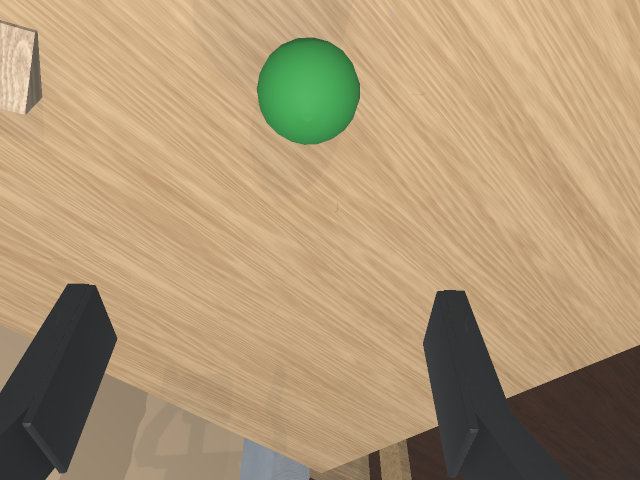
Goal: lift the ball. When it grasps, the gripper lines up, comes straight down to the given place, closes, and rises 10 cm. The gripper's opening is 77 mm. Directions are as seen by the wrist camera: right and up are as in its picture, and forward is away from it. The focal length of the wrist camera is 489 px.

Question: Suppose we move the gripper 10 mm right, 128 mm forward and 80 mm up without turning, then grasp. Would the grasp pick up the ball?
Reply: Yes.
